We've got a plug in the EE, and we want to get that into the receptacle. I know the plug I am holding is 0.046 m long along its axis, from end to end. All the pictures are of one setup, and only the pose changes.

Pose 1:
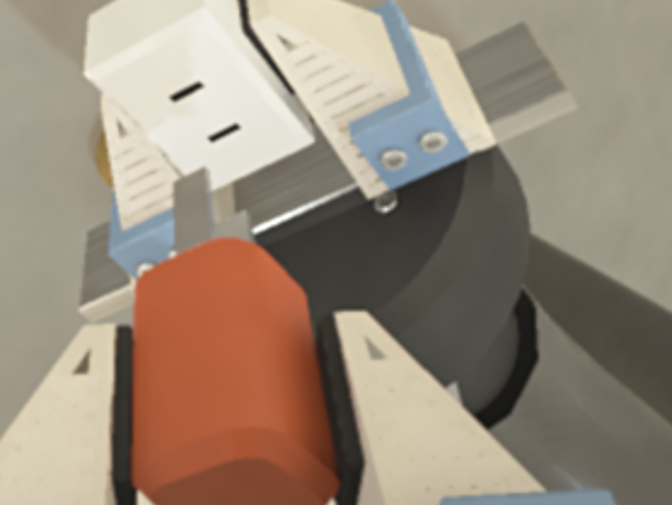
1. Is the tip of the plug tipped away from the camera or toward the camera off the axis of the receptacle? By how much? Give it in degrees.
0 degrees

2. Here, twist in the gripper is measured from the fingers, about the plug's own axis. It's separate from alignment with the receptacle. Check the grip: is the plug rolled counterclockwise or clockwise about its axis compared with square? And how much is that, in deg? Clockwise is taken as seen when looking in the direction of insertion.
counterclockwise, 32 degrees

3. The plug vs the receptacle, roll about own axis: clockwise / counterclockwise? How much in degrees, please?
0 degrees
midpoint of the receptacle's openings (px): (205, 112)
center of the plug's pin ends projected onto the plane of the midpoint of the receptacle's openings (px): (204, 113)
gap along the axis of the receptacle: 19.5 mm

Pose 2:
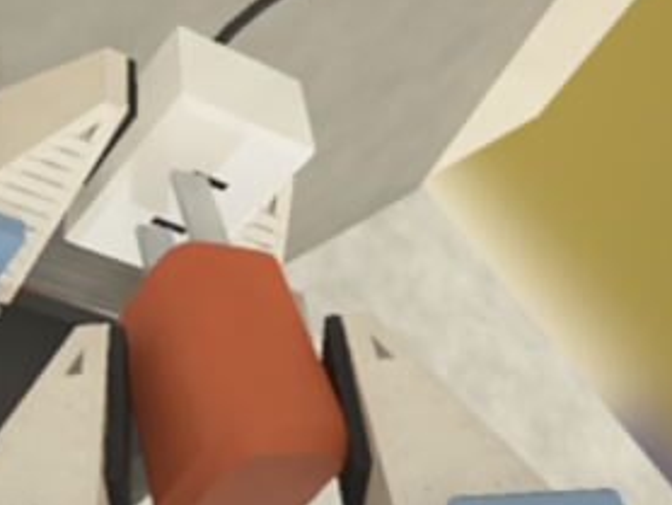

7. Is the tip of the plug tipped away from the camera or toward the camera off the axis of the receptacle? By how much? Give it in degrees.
0 degrees

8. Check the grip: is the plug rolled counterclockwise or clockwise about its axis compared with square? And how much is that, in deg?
clockwise, 30 degrees

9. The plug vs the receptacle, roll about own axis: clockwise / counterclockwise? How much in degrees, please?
counterclockwise, 4 degrees
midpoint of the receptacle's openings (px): (189, 204)
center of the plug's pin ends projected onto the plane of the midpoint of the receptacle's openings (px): (169, 191)
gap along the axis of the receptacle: 2.0 mm

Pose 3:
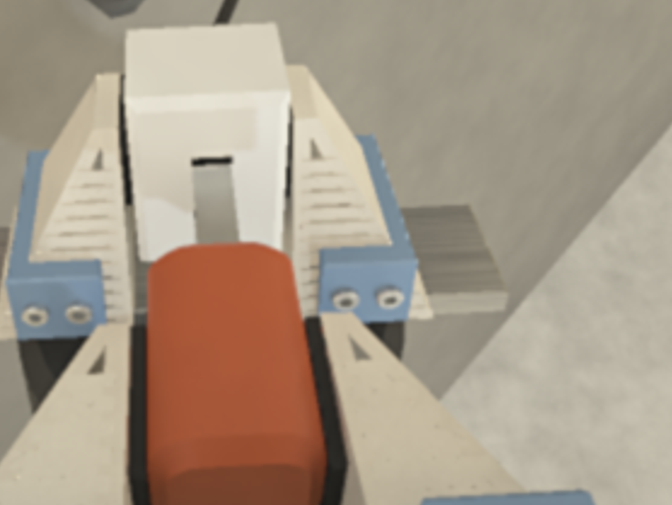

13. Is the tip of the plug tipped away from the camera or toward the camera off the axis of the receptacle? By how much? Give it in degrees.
0 degrees

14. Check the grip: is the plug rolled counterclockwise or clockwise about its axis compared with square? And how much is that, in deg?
0 degrees

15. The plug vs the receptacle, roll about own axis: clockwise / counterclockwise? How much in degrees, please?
0 degrees
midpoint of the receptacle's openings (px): (212, 188)
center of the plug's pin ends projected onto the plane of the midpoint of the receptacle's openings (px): (211, 187)
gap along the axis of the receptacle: 1.8 mm

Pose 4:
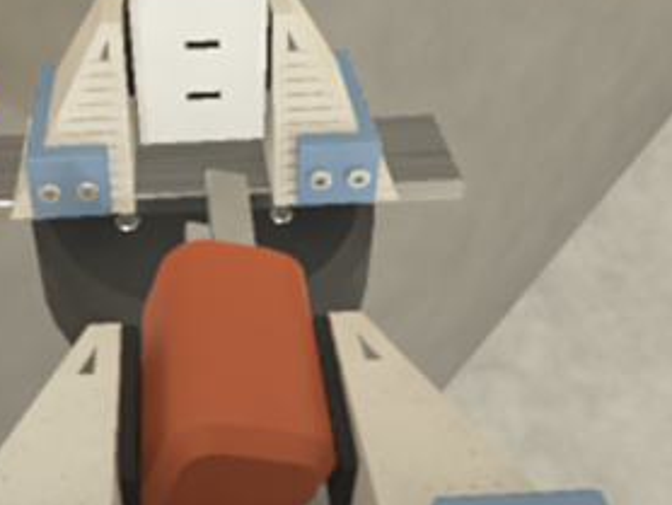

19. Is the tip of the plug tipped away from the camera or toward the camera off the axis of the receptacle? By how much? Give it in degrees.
away, 1 degree

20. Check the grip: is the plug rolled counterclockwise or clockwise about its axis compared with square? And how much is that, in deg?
clockwise, 17 degrees

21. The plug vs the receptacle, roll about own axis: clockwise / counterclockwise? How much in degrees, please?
clockwise, 17 degrees
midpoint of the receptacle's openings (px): (203, 70)
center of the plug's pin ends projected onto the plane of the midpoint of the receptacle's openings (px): (203, 81)
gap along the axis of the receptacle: 30.1 mm
